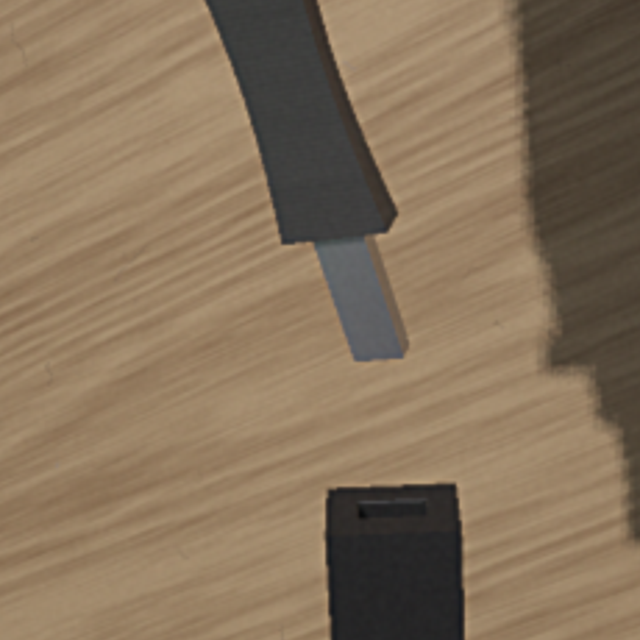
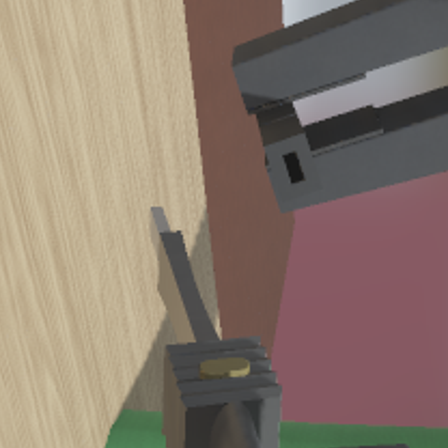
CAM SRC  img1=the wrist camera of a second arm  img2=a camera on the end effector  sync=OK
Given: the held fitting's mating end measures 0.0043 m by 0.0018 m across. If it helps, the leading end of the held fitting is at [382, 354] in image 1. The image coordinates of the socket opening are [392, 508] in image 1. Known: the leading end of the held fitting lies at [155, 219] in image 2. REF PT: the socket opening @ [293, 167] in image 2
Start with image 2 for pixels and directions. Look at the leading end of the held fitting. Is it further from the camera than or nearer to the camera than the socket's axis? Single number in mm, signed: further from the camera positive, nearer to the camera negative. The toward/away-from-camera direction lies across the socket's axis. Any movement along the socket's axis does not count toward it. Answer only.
5.0
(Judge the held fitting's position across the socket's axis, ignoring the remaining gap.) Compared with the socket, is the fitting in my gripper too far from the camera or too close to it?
It's too far from the camera.
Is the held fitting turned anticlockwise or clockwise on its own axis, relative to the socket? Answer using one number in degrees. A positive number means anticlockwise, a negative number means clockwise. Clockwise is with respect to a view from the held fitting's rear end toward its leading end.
-19
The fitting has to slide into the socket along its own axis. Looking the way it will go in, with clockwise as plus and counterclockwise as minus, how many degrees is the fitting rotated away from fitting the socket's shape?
+19°
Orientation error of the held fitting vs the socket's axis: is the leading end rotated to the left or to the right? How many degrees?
left, 10 deg
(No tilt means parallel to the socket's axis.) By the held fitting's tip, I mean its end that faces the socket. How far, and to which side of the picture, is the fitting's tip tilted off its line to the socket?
10° to the left
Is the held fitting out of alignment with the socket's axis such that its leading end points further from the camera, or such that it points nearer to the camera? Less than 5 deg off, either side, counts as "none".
nearer
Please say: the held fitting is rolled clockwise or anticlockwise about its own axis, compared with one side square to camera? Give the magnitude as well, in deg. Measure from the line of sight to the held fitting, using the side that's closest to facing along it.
clockwise, 18 deg
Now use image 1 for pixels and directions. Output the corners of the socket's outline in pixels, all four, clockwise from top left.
[358, 502], [426, 499], [427, 514], [358, 517]
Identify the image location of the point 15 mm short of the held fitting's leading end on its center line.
[326, 188]
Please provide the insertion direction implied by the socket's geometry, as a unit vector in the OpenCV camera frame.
[0.04, 0.96, 0.29]
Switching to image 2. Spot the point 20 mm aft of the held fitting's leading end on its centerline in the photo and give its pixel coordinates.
[181, 294]
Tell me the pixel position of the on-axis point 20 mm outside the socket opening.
[306, 208]
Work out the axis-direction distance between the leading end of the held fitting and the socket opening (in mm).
1.8 mm
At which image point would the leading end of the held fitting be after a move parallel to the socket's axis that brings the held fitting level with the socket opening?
[156, 215]
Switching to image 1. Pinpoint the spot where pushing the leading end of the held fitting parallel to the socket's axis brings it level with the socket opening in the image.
[383, 375]
